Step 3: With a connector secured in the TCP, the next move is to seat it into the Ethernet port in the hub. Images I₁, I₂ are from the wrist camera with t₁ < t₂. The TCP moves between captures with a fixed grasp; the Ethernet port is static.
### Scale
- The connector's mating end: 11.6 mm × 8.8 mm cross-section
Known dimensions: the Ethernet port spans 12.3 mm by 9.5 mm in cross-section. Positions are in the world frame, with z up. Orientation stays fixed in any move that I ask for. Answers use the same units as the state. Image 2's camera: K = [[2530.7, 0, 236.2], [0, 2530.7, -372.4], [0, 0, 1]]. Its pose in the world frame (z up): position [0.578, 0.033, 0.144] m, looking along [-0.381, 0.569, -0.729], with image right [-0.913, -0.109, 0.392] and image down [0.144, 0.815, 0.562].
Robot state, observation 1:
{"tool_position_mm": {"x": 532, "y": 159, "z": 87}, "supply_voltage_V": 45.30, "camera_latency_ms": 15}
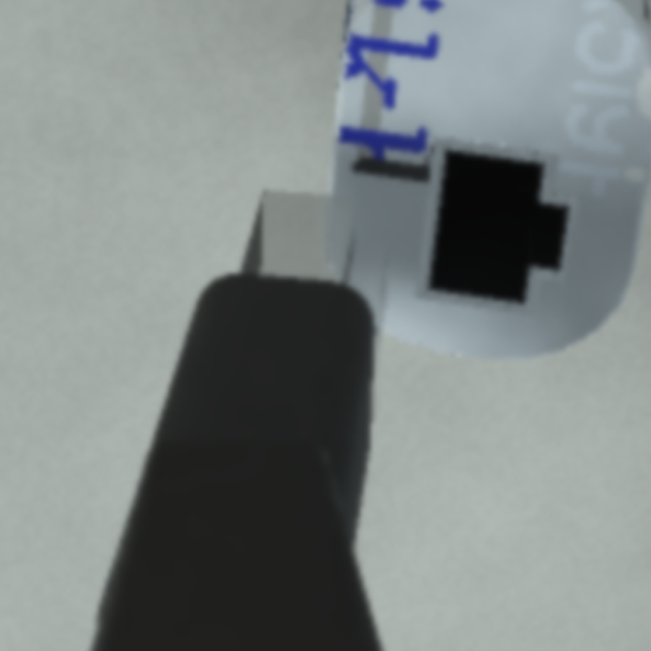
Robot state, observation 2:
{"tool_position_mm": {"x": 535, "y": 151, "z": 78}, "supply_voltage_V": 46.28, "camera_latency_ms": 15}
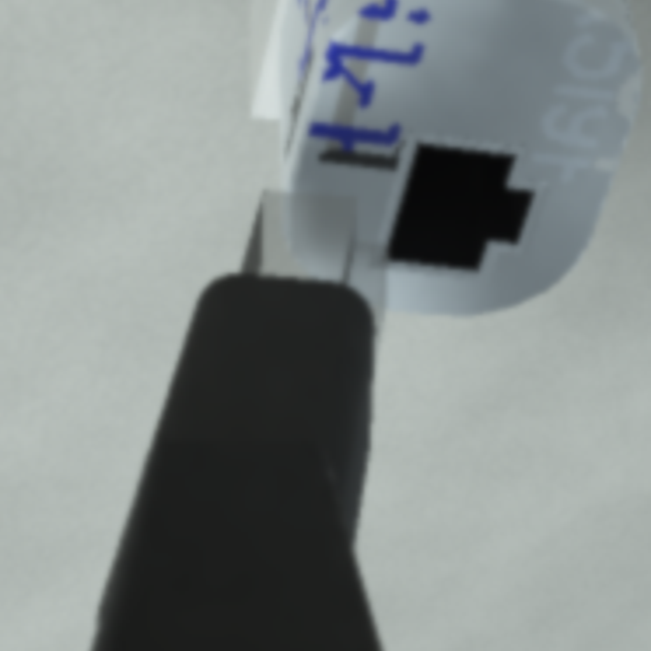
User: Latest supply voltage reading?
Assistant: 46.28 V

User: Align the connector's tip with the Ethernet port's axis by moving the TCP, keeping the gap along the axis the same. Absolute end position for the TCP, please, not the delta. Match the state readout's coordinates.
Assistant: {"x": 525, "y": 152, "z": 82}

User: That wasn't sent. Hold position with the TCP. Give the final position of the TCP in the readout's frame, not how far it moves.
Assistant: {"x": 535, "y": 151, "z": 78}
